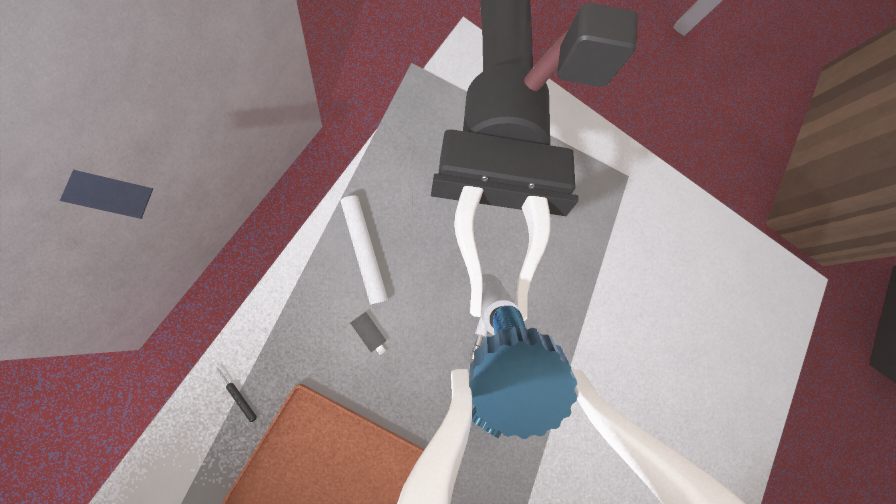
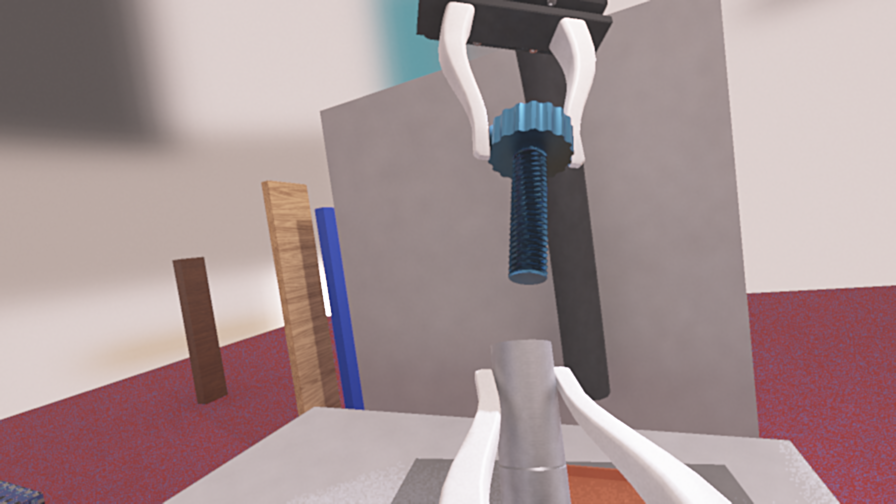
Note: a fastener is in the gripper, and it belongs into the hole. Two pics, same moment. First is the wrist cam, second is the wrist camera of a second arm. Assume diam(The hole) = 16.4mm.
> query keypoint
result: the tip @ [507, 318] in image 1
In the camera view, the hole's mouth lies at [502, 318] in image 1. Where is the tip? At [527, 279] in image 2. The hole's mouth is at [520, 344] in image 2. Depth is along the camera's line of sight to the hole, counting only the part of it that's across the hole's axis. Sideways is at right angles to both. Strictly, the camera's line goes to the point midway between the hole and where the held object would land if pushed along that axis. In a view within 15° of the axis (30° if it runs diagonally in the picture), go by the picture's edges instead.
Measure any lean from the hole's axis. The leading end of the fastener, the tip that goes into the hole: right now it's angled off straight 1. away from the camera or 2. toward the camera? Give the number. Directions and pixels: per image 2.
2
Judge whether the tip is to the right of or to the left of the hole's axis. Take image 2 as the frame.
right
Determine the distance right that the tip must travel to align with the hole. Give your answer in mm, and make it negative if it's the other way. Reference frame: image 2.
-5.4
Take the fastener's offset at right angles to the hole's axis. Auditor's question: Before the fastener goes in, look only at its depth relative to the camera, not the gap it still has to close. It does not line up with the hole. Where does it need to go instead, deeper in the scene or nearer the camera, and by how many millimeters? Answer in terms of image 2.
Deeper in the scene, 8.0 mm
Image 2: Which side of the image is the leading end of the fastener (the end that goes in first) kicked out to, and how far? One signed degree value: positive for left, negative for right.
7°
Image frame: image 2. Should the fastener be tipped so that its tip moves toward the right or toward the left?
Its tip should move toward the right.
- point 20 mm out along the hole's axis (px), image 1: [509, 331]
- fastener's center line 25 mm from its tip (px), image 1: [511, 337]
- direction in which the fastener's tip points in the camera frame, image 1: [0.08, -0.22, 0.97]
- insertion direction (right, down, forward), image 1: [-0.05, -0.21, 0.98]
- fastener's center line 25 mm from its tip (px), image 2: [528, 223]
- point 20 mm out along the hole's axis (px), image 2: [515, 295]
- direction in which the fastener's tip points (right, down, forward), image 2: [-0.09, 0.93, -0.37]
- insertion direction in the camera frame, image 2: [0.03, 0.94, -0.35]
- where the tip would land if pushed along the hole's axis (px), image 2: [534, 340]
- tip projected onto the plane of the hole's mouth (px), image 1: [499, 304]
